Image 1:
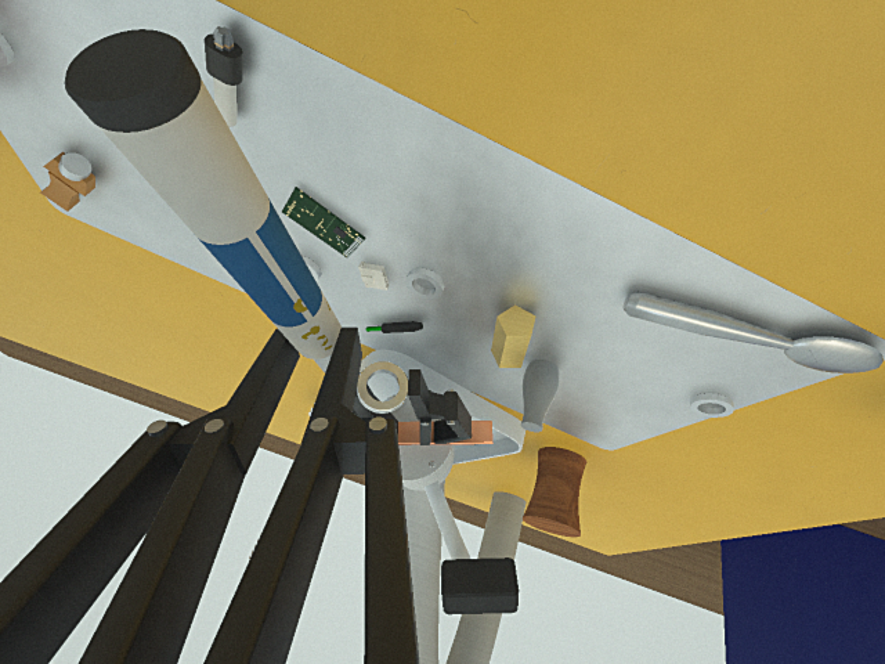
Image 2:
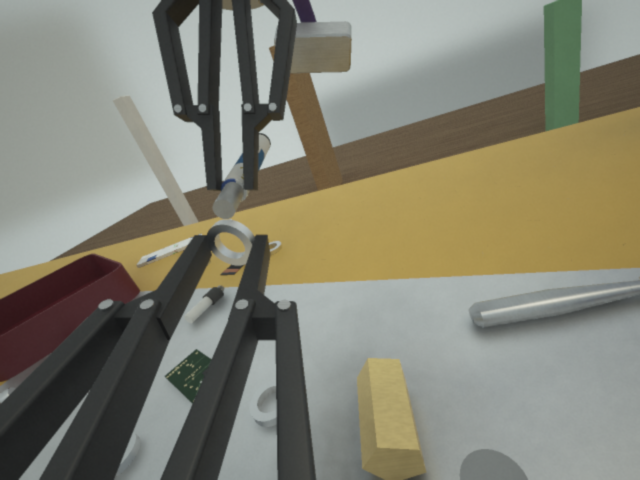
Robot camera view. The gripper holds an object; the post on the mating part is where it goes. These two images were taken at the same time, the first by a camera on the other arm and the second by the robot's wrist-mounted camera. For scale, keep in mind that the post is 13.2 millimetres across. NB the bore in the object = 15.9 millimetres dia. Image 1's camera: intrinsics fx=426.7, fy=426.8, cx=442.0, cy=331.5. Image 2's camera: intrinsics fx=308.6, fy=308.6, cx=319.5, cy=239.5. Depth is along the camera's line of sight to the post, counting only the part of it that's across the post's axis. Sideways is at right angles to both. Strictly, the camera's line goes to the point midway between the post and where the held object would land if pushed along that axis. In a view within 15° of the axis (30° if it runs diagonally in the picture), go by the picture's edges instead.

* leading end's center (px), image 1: [383, 385]
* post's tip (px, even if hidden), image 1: [336, 361]
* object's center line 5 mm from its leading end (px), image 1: [382, 388]
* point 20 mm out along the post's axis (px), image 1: [347, 376]
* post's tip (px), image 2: [223, 209]
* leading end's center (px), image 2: [234, 240]
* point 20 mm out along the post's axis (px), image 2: [213, 228]
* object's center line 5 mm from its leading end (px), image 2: [229, 245]
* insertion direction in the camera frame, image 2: [0.02, -0.58, 0.82]
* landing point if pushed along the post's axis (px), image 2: [247, 208]
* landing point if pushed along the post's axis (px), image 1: [371, 361]
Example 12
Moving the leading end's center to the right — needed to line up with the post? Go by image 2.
no
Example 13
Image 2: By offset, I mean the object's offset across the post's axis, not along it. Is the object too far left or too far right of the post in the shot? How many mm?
Right, 12.0 mm
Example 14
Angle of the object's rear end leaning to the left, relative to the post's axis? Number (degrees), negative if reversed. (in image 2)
10
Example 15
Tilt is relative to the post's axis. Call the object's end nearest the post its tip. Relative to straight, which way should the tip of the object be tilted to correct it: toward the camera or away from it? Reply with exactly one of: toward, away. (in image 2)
away
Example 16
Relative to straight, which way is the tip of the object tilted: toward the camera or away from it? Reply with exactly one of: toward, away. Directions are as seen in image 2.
toward
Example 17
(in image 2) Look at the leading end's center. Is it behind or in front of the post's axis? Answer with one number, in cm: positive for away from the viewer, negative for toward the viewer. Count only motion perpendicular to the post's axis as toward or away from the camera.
-0.79
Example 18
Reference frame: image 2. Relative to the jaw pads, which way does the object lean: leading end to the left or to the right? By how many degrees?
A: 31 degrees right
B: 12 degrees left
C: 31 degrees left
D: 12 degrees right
D
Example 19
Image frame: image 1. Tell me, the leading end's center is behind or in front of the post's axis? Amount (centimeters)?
0.82 cm in front
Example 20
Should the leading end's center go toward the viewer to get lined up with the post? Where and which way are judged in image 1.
no
